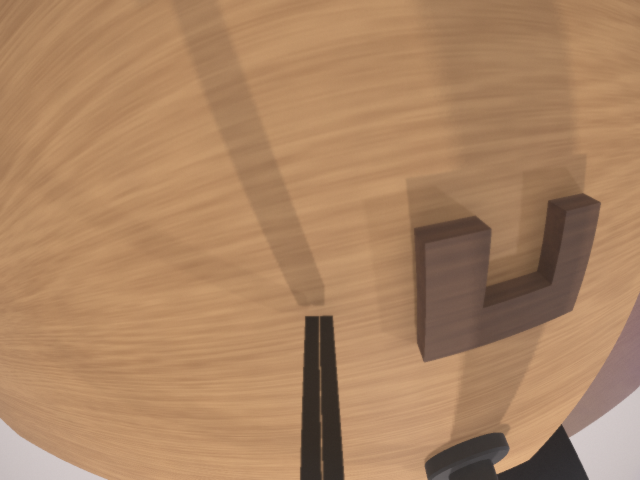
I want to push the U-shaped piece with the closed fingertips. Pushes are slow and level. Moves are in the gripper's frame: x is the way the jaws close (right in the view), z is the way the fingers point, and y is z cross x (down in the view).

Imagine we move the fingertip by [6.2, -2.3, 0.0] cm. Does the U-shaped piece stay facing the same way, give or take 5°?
No

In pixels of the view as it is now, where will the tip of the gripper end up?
[475, 269]

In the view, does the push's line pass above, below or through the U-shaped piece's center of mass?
Above it

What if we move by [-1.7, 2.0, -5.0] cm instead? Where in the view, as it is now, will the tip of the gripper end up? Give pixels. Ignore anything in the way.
[269, 460]

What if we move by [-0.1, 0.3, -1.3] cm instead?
[317, 351]
